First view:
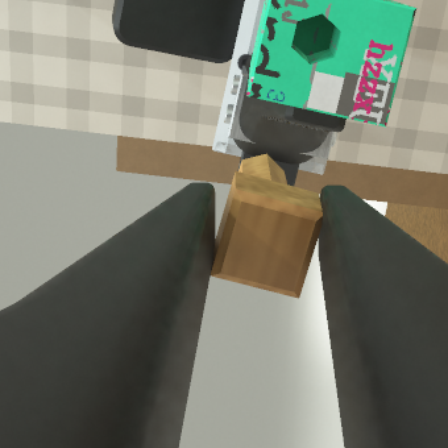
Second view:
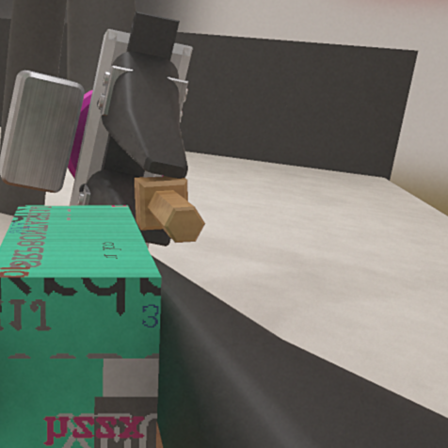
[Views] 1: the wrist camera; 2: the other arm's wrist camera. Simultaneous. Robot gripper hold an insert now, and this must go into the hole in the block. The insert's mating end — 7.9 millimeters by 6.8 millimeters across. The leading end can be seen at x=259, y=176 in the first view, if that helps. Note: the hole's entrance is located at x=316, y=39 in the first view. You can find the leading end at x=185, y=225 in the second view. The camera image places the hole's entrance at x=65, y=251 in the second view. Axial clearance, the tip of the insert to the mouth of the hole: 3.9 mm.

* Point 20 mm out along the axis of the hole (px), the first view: x=325, y=53
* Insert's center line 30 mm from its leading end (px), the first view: x=267, y=237
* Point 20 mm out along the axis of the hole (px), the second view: x=66, y=226
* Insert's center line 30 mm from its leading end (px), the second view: x=159, y=200
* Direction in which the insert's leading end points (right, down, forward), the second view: [0.02, 0.17, -0.99]
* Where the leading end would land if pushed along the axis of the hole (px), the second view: x=189, y=230
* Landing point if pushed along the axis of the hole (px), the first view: x=259, y=170
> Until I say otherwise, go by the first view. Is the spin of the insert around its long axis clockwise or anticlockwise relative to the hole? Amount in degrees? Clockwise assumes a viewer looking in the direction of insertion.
Clockwise, 3°
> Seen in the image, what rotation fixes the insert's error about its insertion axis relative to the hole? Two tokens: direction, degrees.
anticlockwise 3
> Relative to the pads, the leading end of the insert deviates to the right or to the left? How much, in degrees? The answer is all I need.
Left, 3°
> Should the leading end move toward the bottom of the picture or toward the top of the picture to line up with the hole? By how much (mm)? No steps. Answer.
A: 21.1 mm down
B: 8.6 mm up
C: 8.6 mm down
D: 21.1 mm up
D
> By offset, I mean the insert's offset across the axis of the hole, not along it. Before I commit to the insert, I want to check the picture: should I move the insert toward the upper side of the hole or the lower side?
Move it toward the upper side in the picture.
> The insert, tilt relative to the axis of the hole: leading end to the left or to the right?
Left
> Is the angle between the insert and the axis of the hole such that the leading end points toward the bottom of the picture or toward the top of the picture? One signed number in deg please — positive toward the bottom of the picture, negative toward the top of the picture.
1
